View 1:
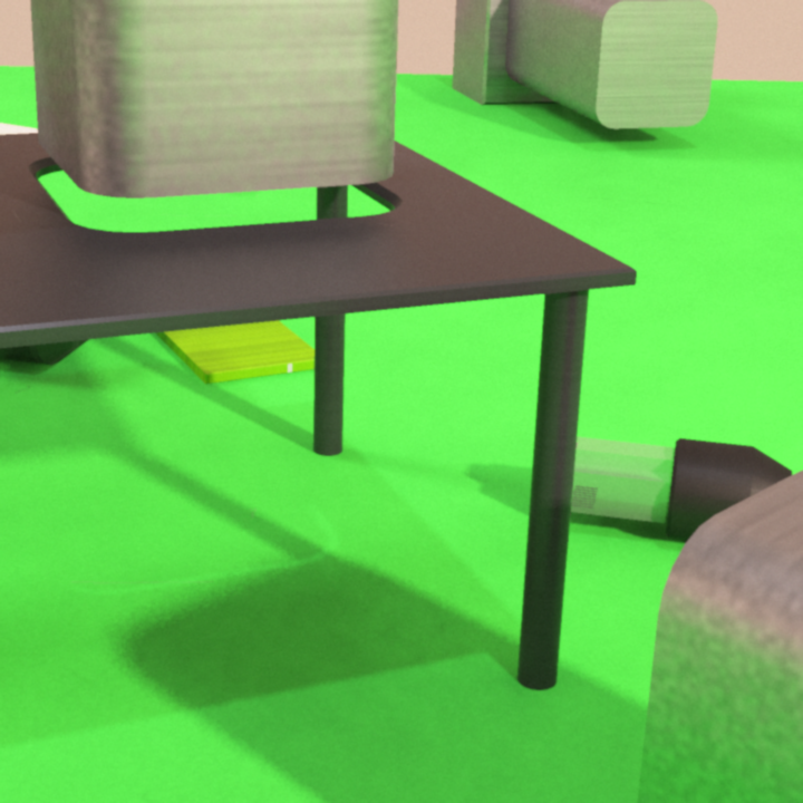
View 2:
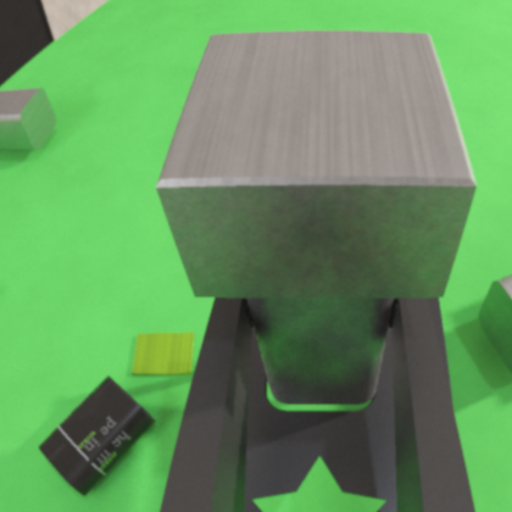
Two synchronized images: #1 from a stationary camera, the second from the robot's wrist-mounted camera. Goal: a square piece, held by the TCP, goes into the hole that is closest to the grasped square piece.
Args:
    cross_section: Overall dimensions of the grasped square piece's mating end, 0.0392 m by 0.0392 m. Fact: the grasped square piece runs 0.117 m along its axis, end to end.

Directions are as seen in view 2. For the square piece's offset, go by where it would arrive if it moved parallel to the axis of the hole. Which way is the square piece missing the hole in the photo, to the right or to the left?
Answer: It's missing it to the right.

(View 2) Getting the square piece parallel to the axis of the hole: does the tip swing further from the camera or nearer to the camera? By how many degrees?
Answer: 0°
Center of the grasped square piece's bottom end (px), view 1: (210, 155)
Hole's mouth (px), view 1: (210, 182)
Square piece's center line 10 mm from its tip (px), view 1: (209, 76)
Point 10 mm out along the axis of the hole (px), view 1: (209, 105)
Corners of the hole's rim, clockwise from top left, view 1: (25, 157), (305, 142), (414, 210), (88, 234)
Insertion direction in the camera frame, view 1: [-0.03, 0.93, 0.37]
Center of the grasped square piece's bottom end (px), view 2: (323, 357)
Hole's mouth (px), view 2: (320, 360)
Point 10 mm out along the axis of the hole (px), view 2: (320, 349)
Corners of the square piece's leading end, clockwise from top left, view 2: (274, 313), (372, 313), (377, 404), (269, 404)
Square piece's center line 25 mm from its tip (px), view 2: (322, 323)
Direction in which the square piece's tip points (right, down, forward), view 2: [0.00, 0.62, 0.79]
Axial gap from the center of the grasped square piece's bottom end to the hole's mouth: 0.004 m
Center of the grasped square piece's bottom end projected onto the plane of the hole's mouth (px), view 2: (323, 361)
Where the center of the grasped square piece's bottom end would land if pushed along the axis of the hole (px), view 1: (211, 184)
